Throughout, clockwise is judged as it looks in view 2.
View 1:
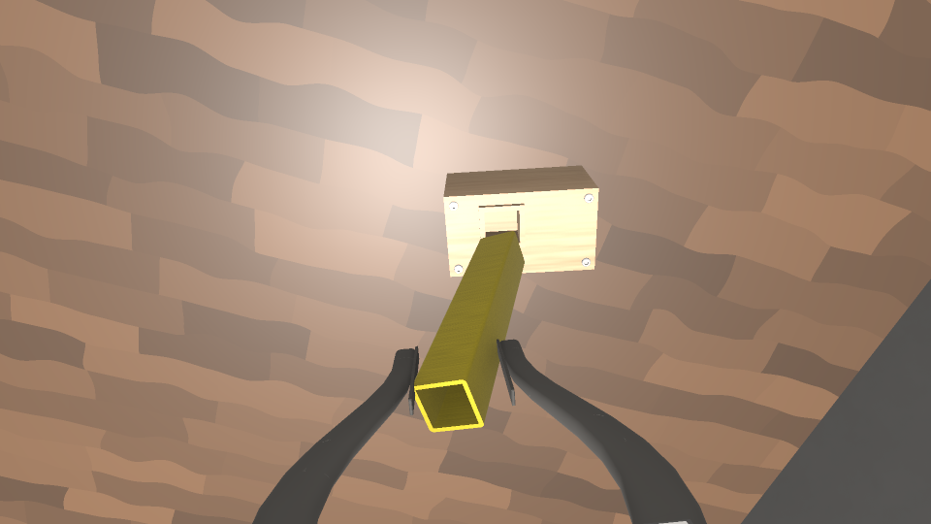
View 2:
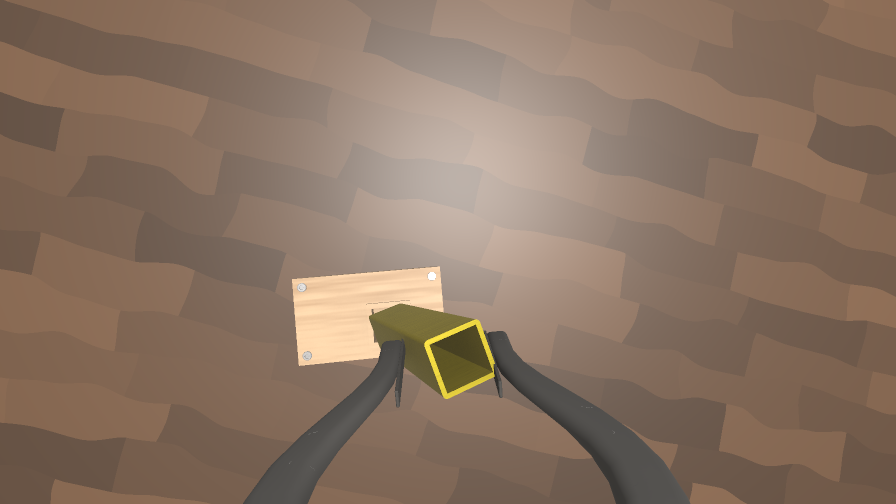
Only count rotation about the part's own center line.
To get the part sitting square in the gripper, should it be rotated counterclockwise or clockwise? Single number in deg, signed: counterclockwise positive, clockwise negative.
-16
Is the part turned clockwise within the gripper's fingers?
No
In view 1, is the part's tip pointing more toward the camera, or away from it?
Away
